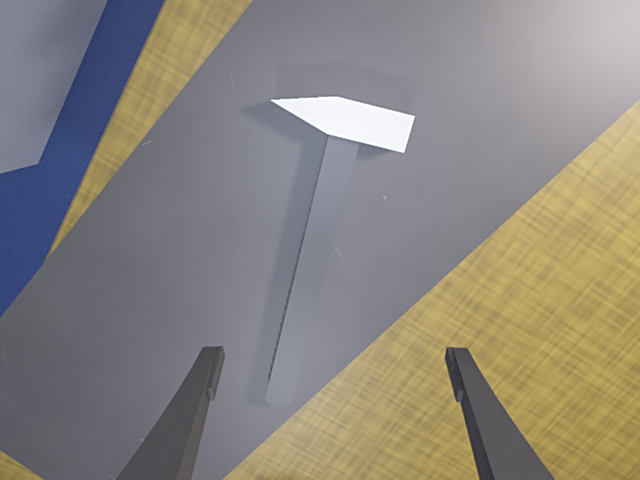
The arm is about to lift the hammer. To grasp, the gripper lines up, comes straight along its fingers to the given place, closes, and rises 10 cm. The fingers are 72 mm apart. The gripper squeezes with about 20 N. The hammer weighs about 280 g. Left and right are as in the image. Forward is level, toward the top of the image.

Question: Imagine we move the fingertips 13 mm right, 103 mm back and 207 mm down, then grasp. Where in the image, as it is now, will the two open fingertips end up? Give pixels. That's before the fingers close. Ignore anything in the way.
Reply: (303, 329) and (393, 330)

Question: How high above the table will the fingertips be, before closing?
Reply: -30 mm

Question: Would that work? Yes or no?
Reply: No

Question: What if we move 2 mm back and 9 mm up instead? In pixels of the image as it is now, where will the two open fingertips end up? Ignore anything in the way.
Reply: (218, 371) and (451, 372)

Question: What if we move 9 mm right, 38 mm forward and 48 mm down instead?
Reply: (266, 204) and (448, 203)
